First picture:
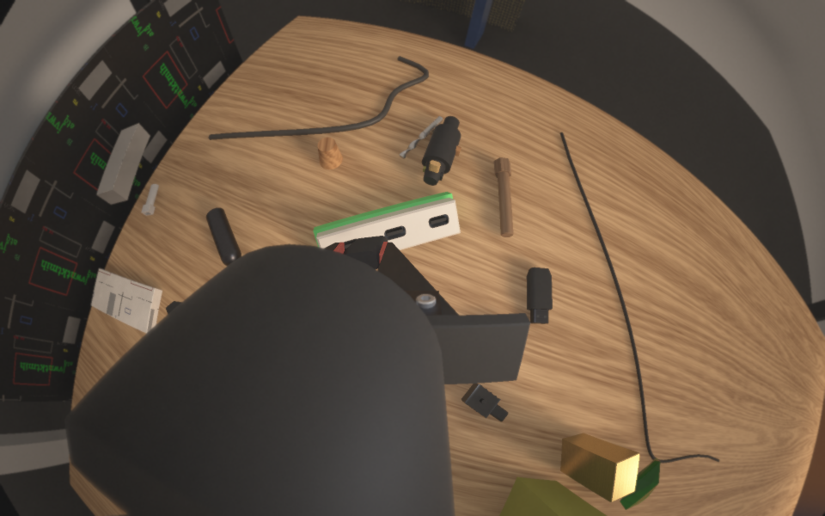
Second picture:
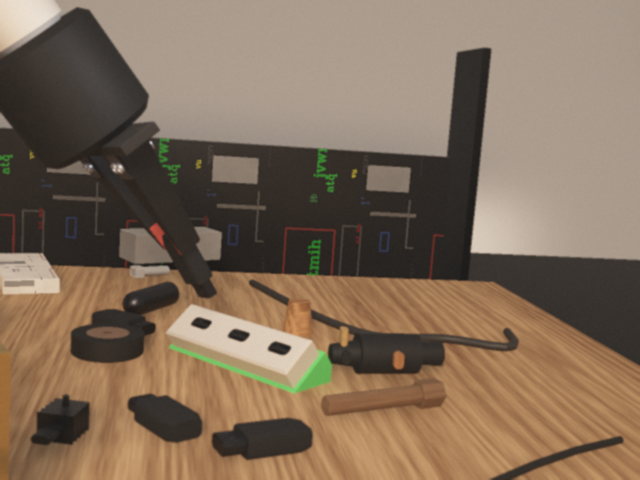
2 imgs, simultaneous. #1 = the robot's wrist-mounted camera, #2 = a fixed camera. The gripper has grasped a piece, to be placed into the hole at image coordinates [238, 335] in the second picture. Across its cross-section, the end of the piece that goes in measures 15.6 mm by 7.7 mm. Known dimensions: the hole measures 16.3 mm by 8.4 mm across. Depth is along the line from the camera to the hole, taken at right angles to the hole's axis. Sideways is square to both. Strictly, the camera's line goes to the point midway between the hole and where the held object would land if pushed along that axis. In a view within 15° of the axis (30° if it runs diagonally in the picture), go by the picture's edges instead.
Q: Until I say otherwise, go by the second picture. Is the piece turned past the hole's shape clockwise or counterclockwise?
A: clockwise
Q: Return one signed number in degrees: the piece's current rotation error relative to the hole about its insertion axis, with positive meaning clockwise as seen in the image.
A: 6
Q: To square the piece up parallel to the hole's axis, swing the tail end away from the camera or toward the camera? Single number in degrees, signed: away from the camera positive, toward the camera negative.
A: -16
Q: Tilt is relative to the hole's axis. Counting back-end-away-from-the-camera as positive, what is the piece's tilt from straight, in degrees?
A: 16 degrees
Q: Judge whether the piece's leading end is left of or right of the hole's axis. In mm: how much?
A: Left, 4 mm
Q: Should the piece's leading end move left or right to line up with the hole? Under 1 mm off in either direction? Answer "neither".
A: Right
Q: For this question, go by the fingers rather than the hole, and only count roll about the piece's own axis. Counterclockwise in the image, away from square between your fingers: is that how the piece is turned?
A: Yes
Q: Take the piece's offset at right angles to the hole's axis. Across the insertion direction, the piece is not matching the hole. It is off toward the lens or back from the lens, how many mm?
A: Back from the lens, 18 mm.
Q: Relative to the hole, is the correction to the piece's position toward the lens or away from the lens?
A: Toward the lens
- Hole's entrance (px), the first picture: (395,233)
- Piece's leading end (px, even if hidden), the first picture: (374,242)
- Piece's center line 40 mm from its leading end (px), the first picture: (362,259)
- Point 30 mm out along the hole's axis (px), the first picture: (403,245)
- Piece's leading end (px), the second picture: (207,294)
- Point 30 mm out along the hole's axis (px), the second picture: (218,301)
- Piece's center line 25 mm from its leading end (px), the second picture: (188,261)
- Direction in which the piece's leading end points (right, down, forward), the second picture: [0.42, 0.84, 0.34]
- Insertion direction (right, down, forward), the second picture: [0.34, 0.74, 0.59]
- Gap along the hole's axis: 26 mm
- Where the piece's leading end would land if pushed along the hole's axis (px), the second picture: (224,322)
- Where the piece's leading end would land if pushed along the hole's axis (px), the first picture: (370,232)
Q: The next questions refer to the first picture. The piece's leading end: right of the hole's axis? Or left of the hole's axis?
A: Left
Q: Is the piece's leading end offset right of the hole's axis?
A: No
